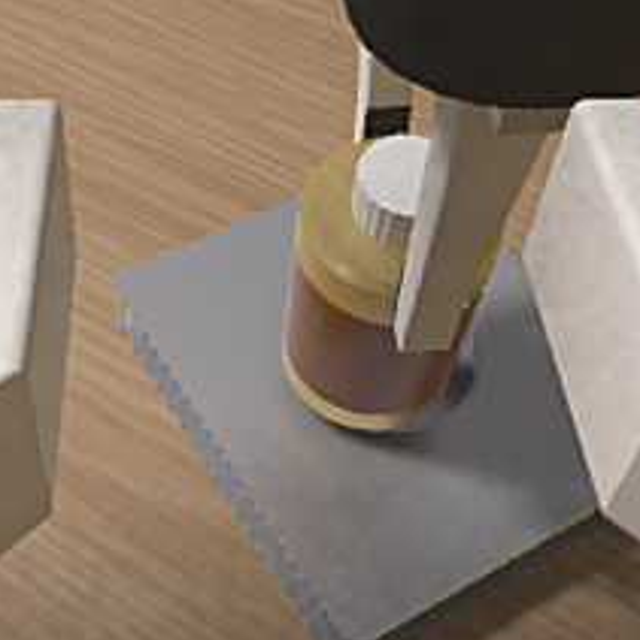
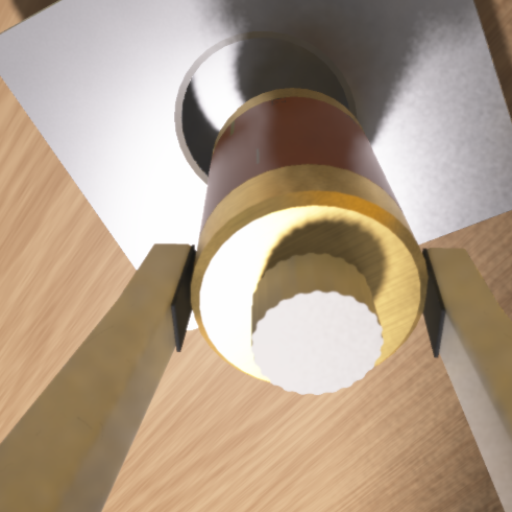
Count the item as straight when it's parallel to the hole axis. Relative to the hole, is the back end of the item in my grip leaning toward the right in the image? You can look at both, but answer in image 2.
Yes
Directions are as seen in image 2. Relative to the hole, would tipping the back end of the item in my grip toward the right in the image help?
No
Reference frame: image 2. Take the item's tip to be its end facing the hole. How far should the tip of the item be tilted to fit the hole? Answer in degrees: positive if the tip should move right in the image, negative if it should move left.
+5°
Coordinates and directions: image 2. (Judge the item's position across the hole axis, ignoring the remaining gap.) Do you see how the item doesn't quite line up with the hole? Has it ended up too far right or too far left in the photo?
It's ended up too far right.
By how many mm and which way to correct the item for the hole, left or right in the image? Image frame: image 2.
9.2 mm left
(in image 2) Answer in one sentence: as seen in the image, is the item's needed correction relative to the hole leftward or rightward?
Its needed correction is leftward.
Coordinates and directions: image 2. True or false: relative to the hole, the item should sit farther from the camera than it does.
False
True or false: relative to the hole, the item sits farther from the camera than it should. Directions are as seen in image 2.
True
